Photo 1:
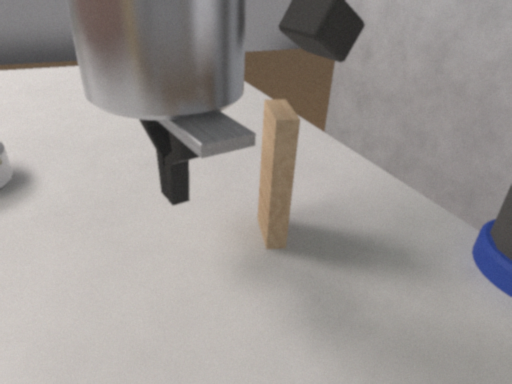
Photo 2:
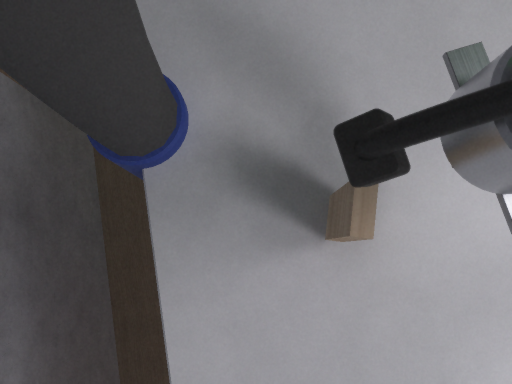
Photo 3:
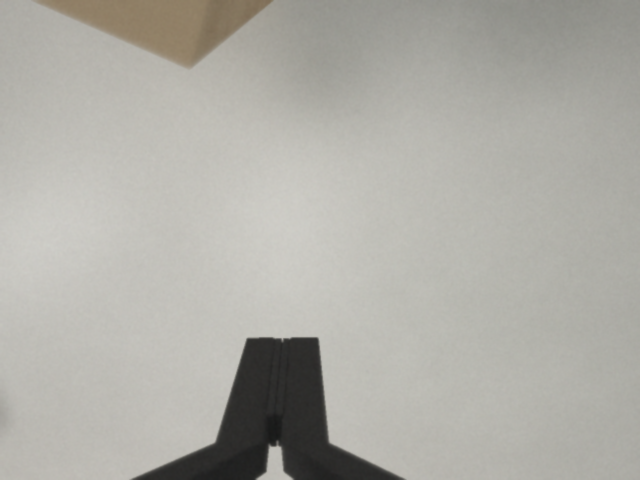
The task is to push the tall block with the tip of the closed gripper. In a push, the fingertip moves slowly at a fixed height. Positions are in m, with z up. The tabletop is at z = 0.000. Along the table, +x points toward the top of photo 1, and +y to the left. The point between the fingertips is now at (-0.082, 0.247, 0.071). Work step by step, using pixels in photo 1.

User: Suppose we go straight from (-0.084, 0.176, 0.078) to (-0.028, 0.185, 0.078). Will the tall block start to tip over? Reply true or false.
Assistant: Center of mass: (275, 176)
Path: (303, 191) to (281, 147)
The push is 0.078 m up, and the edge of the base is 0.020 m past the center of mass.
Tipping takes table friction over about 0.3, and most tables have more.
Answer: true
